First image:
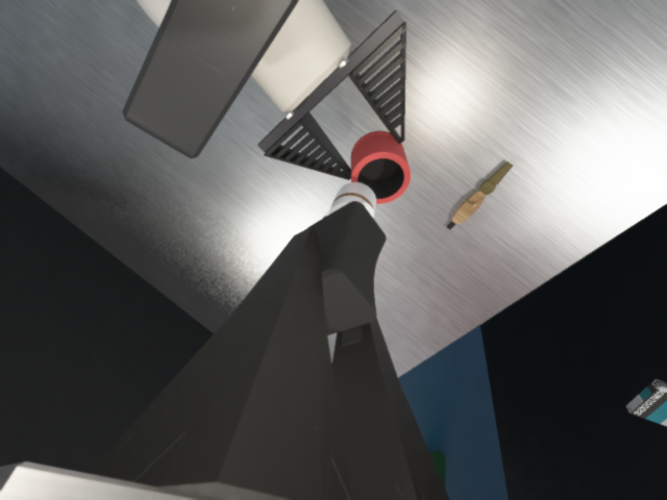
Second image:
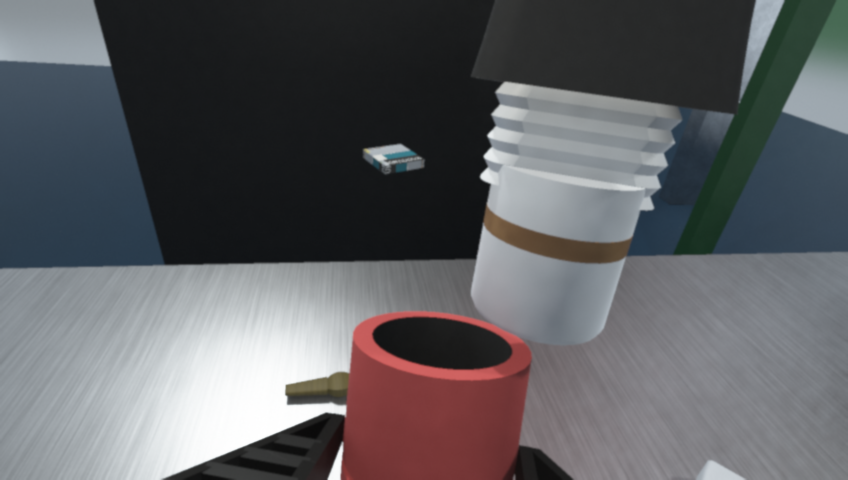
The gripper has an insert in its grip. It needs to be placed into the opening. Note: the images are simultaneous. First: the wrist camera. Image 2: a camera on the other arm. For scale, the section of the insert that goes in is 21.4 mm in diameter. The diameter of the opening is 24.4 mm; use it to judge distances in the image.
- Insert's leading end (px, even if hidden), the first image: (356, 200)
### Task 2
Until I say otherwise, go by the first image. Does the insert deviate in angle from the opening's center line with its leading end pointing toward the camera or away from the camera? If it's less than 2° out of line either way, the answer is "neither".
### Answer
Away
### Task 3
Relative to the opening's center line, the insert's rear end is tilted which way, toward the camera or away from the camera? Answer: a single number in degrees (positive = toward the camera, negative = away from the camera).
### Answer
+9
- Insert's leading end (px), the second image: (534, 309)
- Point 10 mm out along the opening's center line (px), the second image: (448, 283)
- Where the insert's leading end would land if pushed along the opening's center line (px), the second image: (527, 357)
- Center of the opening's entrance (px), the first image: (380, 179)
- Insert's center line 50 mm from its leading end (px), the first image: (337, 258)
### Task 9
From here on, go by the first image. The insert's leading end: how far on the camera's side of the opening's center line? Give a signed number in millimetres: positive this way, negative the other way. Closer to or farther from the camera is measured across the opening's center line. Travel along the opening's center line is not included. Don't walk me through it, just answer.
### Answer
-5.4
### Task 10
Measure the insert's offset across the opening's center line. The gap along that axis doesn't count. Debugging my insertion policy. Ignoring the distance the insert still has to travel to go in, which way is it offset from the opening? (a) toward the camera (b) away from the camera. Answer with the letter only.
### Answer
b
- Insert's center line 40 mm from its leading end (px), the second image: (599, 44)
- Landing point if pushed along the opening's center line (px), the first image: (355, 191)
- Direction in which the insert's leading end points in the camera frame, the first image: [0.23, -0.59, 0.78]
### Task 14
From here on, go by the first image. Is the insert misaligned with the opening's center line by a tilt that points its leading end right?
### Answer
Yes
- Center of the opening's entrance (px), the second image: (442, 339)
